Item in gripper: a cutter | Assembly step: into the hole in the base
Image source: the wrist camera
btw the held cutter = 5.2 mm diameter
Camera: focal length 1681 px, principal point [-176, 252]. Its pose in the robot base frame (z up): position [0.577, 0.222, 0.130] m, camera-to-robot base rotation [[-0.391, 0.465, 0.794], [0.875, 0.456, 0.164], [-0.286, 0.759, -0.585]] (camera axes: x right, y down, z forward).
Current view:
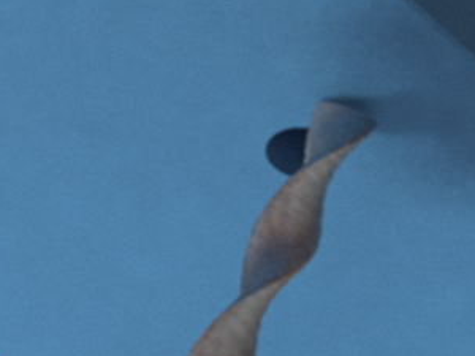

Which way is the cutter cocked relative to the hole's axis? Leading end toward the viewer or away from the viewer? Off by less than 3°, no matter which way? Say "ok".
Toward

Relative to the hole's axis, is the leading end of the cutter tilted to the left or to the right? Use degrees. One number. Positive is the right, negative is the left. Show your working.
Leading end at [346, 114]
20 mm back along its center line: [246, 315]
If it were straight, that would be at [318, 305]
The difference has a component of 70.2 px to the left
At about 13.67 px/mm, that's 70.2 / 13.67 = 5.1 mm
Its rear end leans asin(5.1 / 20) = 15° that way, so its leading end points to the right
Answer: 15

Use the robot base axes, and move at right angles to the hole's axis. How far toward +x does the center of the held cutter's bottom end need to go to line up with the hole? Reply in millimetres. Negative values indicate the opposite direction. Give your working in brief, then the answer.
Move to the right ≈ -2.9 mm, along [-0.52, 0.85, 0.00]
Move away from the viewer ≈ 6.1 mm, along [0.85, 0.52, 0.00]
x: -2.9 × -0.52 + 6.1 × 0.85 = 6.7 mm
Answer: 6.7

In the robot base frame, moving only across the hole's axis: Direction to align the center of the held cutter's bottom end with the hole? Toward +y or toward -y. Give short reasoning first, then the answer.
Move to the right ≈ -2.9 mm, along [-0.52, 0.85, 0.00]
Move away from the viewer ≈ 6.1 mm, along [0.85, 0.52, 0.00]
y: -2.9 × 0.85 + 6.1 × 0.52 = 0.7 mm
Answer: +y

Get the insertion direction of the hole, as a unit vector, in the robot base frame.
[0.00, 0.00, -1.00]

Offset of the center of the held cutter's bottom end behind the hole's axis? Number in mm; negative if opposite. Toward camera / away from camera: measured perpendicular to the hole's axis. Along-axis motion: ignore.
-6.1

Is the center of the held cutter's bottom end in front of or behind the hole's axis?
In front

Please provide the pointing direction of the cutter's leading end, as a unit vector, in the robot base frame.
[-0.30, 0.12, -0.95]

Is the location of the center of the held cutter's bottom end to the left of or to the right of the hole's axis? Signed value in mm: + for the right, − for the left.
2.9

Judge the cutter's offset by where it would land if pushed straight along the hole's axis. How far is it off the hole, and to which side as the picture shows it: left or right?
2.9 mm to the right
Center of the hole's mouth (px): [304, 153]
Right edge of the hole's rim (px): [343, 158]
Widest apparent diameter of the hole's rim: 78 px
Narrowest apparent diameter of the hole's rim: 51 px
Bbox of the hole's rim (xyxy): [265, 127, 343, 179]
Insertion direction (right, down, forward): [0.29, -0.76, 0.59]
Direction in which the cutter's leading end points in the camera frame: [0.49, -0.80, 0.34]

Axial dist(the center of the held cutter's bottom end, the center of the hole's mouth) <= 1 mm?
Yes
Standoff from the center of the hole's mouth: 0.9 mm
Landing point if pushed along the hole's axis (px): [347, 107]
